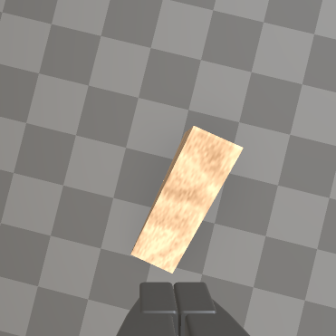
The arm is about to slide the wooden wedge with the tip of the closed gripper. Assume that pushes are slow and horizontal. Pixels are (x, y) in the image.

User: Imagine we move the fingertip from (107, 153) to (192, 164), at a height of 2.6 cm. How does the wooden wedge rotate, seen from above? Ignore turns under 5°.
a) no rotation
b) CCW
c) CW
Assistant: c
